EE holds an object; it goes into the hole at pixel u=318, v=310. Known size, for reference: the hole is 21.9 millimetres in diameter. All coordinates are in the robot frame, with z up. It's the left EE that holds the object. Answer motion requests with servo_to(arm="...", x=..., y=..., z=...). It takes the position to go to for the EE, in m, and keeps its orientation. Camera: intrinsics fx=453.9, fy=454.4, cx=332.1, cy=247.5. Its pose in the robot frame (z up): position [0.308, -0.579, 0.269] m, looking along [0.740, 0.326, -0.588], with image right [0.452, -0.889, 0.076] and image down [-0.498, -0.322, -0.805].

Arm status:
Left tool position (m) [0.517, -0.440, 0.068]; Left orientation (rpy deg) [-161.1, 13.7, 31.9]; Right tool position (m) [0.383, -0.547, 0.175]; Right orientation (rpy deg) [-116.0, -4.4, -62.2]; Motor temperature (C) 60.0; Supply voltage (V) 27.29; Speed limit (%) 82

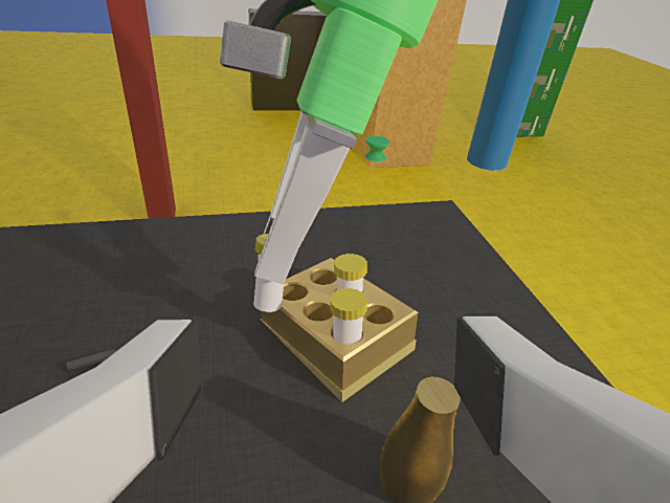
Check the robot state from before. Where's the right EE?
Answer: [0.383, -0.547, 0.175]
